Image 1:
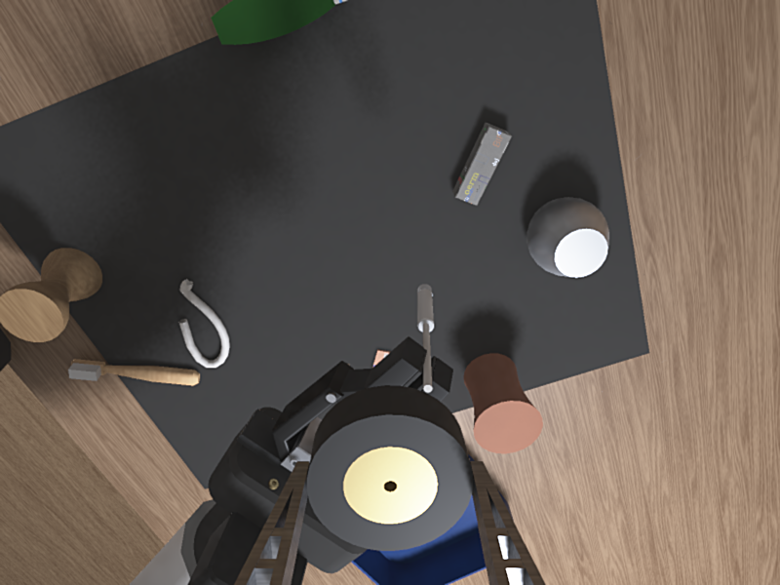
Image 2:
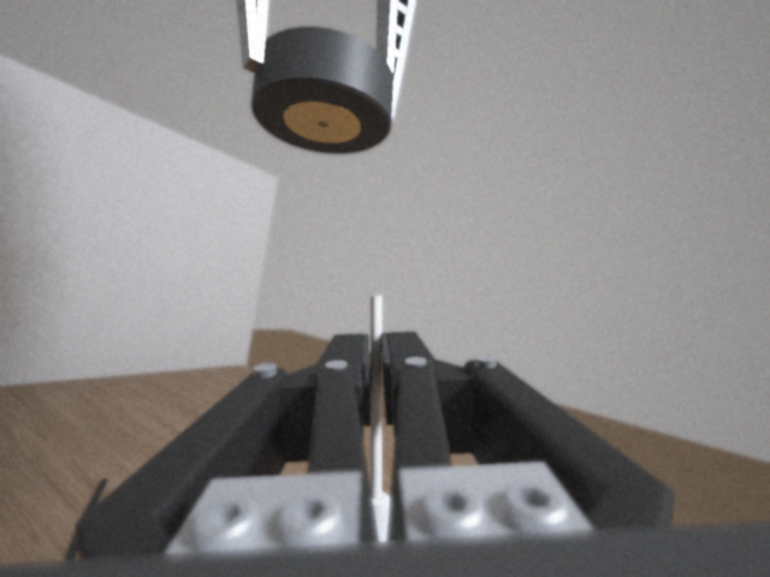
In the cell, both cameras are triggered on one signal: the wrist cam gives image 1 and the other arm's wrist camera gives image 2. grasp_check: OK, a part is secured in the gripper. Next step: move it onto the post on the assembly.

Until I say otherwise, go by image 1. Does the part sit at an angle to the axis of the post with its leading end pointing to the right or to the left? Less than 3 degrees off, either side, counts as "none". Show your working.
Leading end at (388, 450)
10 mm back along its center line: (389, 472)
If it were straight, that would be at (387, 472)
The difference has a component of 2.8 px to the right
At about 3.62 px/mm, that's 2.8 / 3.62 = 0.8 mm
Its rear end leans asin(0.8 / 10) = 5° that way, so its leading end points to the left
Answer: Left
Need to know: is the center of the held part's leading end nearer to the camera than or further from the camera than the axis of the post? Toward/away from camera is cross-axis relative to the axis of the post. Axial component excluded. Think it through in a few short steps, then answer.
Image 1: leading end at (388, 450), post at (427, 388)
Image 2: leading end at (322, 124), post at (376, 296)
Let g be the gap along the axis, d the offset away from image 1's camera, and s the offset to the right in image 1
s ≈ -12.7 mm
In image 1 it looks 17.5 mm out along the axis: 0.51 g + 0.86 d + 0.05 s = 17.5
In image 2 it looks 55.5 mm out along the axis: 1.0 g + 0.03 d - 0.02 s = 55.5
Solving: g = 55.6 mm, d = -11.9 mm
Answer: Nearer
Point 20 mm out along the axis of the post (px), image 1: (428, 417)
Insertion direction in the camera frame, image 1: [0.05, -0.35, 0.93]
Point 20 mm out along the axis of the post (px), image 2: (376, 232)
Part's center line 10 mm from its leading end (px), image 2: (325, 95)
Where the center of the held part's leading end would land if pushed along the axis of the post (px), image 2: (321, 296)
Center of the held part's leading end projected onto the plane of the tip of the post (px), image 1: (396, 361)
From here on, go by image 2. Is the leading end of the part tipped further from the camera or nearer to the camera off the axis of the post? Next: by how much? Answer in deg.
Nearer, 3 degrees
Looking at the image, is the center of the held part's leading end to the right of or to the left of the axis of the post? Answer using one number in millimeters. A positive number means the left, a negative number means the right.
+17.1
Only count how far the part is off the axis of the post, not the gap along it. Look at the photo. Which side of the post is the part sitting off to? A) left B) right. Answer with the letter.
A
